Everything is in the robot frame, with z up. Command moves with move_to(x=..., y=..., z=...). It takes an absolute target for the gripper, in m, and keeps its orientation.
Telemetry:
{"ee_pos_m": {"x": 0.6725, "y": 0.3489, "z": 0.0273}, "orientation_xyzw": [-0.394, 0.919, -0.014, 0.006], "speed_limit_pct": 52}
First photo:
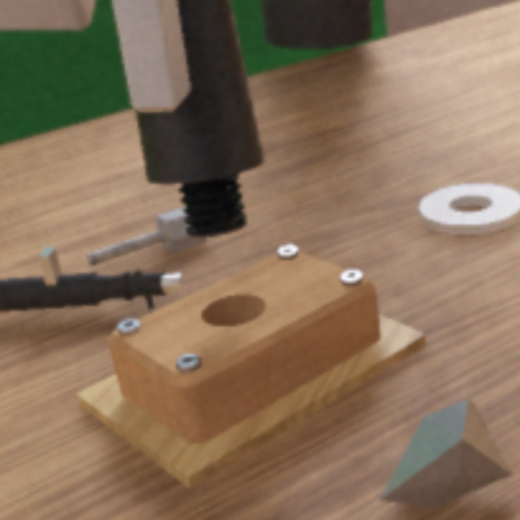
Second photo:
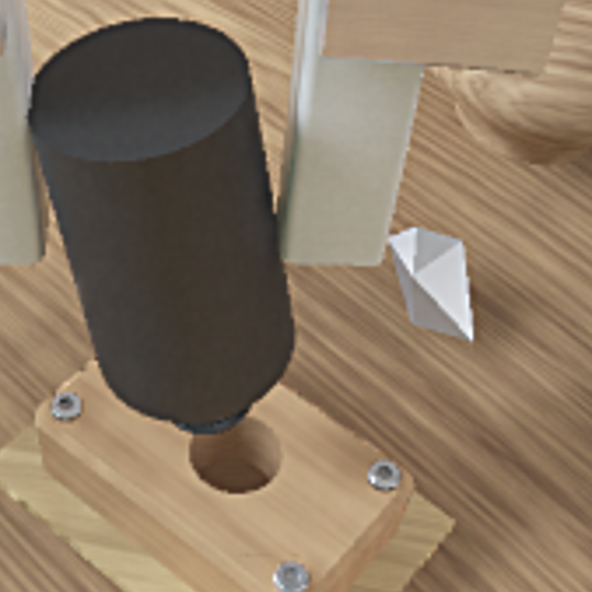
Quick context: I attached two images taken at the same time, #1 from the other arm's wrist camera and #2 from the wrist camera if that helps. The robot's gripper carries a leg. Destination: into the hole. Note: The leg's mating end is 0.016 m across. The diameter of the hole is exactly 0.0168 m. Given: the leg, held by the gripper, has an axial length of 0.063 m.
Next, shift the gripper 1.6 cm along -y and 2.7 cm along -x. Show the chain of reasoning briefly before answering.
Now at {"x": 0.6725, "y": 0.3489, "z": 0.0273}
Move by {"x": -0.0270, "y": -0.0160, "z": 0.0000}
x: 0.6725 - 0.0270 = 0.6455
y: 0.3489 - 0.0160 = 0.3329
z: 0.0273 + 0.0000 = 0.0273
=> move_to(x=0.6455, y=0.3329, z=0.0273)
